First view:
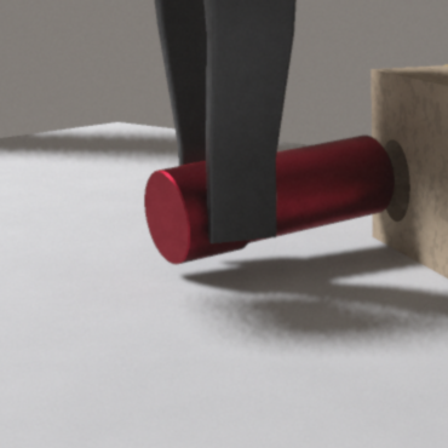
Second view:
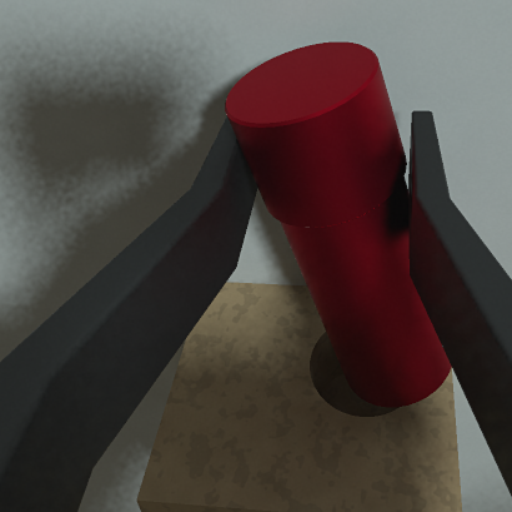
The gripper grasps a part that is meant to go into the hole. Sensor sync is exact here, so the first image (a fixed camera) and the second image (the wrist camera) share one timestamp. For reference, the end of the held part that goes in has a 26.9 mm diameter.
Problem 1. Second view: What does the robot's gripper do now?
Swing the part's back end 15° to the right and 4° toward the viewer, pivoting on its tip. Move the part 8.3 mm to the left and 1.5 mm away from the viewer. Then slide it straight in.
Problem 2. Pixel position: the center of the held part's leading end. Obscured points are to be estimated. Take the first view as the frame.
(373, 173)
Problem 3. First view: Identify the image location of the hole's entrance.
(394, 180)
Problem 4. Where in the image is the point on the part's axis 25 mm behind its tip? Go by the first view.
(311, 186)
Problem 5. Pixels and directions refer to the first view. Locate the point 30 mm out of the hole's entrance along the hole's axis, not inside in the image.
(309, 187)
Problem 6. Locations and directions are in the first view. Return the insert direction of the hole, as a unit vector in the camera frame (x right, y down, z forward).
[0.95, -0.10, 0.30]
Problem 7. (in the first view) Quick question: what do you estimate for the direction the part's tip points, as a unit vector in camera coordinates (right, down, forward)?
[0.83, -0.22, 0.51]
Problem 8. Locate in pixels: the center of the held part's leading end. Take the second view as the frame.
(399, 360)
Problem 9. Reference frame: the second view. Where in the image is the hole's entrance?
(365, 364)
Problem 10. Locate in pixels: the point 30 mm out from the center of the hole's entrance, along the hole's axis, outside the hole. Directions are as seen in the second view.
(364, 282)
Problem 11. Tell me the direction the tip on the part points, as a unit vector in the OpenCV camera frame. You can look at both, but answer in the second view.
[0.28, 0.83, 0.47]
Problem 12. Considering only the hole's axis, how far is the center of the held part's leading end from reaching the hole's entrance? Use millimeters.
4.4 mm
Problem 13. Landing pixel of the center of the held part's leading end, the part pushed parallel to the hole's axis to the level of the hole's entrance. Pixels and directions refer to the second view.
(398, 371)
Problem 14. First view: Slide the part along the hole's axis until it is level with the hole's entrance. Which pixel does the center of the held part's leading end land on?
(385, 172)
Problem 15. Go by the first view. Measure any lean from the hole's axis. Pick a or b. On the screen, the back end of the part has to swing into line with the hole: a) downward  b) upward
b
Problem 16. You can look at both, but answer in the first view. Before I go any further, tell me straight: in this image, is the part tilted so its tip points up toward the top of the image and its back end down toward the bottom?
Yes
